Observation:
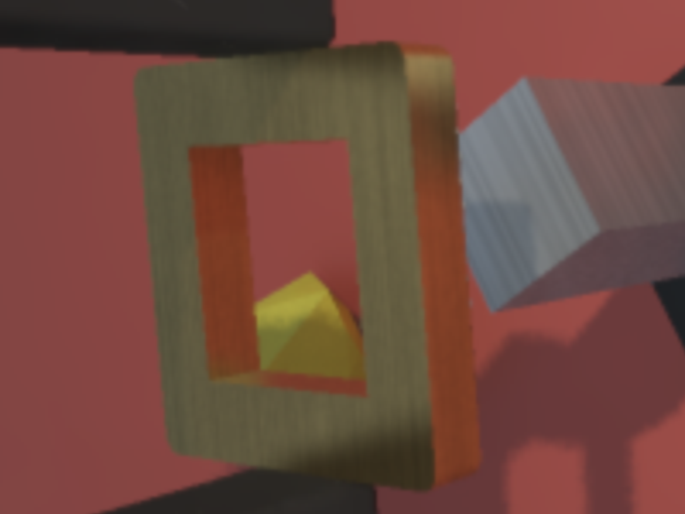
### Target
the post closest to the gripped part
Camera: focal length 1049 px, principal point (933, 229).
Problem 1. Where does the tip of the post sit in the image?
(507, 197)

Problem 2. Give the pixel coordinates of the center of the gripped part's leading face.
(325, 260)

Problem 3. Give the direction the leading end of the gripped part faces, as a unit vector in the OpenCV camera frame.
[0.42, -0.09, 0.90]

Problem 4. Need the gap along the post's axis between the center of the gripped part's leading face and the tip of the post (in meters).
0.0221

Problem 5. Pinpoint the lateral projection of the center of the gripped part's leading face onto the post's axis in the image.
(315, 212)

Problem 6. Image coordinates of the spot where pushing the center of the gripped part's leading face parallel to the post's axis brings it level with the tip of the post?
(516, 237)

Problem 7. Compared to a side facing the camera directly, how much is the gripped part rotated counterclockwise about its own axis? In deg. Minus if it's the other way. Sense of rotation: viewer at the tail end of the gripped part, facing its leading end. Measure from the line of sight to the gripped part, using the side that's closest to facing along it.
-5

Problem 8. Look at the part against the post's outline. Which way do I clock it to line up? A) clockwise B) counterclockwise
B

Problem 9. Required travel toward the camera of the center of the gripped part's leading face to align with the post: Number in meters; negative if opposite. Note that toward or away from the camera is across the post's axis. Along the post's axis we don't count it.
-0.0006

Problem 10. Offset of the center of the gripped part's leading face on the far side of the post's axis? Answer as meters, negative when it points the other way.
-0.0006

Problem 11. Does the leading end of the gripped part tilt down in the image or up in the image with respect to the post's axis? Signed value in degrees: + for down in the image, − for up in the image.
0

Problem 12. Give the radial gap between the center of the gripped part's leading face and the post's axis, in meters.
0.0045
